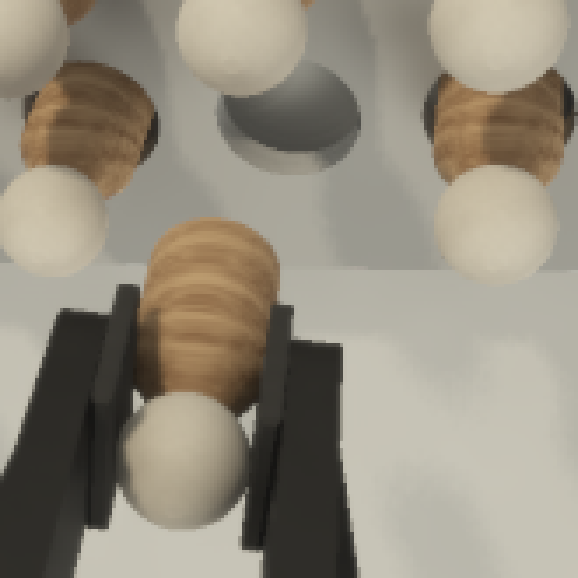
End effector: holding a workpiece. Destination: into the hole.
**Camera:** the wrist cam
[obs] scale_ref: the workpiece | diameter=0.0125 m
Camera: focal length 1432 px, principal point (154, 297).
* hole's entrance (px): (287, 118)
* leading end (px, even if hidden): (215, 267)
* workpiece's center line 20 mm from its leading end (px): (190, 413)
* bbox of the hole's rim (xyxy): [216, 56, 360, 175]
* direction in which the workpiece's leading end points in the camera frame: [0.14, -0.63, 0.76]
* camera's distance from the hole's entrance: 15.2 cm
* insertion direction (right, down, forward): [0.19, -0.67, 0.71]
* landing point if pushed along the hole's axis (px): (249, 127)
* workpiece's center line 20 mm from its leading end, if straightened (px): (177, 422)
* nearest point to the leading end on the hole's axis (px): (258, 258)
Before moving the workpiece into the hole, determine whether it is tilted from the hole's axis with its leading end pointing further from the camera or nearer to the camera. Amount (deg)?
4° further
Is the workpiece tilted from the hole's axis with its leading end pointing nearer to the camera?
no
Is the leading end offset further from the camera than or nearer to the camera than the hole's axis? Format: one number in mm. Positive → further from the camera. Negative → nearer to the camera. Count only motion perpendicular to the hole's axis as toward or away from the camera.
+2.3
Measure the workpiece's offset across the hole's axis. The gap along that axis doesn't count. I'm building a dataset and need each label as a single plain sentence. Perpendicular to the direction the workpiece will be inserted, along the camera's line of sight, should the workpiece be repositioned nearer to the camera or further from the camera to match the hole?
It should be repositioned nearer to the camera.
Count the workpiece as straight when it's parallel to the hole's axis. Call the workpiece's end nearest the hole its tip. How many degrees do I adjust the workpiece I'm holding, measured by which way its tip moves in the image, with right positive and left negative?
3°
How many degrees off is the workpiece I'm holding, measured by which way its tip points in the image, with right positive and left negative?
-3°
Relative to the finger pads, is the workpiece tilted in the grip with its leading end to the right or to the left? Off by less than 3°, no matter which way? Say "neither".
neither
